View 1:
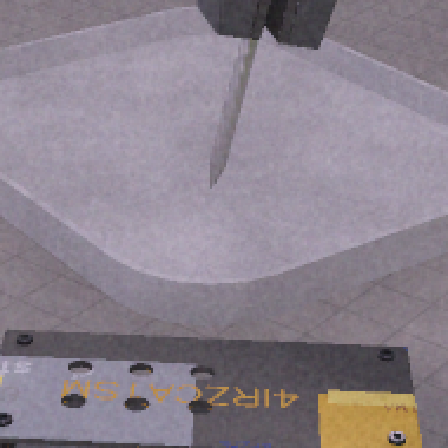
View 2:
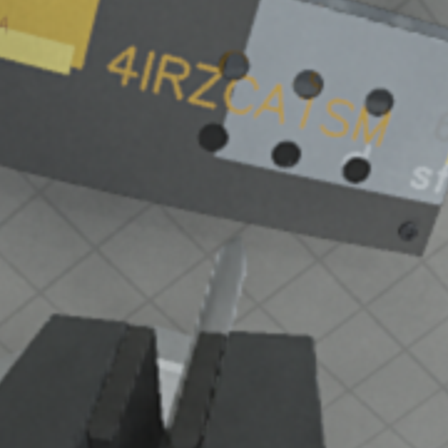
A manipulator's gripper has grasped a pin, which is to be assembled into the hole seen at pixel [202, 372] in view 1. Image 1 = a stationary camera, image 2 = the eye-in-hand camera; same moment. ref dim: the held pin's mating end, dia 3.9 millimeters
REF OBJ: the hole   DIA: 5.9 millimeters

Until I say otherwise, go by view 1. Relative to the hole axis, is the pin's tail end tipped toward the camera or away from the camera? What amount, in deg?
away, 4°

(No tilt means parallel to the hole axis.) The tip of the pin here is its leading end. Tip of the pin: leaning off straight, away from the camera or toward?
Toward

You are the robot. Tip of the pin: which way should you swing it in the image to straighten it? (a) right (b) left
a

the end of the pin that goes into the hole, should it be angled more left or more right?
right

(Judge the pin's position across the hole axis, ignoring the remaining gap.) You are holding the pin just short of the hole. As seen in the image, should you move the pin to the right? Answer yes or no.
No

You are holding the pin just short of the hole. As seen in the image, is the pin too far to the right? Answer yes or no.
Yes

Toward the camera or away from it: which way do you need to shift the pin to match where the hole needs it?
Away

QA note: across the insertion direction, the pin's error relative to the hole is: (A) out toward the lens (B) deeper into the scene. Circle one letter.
A
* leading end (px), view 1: (211, 187)
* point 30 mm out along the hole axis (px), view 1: (205, 261)
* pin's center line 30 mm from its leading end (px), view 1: (243, 61)
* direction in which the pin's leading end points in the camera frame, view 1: [-0.21, 0.91, 0.36]
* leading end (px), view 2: (238, 236)
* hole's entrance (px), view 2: (213, 137)
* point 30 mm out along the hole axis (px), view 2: (224, 204)
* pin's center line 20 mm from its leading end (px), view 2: (215, 320)
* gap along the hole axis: 52 mm
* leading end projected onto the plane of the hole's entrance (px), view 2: (214, 110)
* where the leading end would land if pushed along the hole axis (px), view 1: (206, 385)
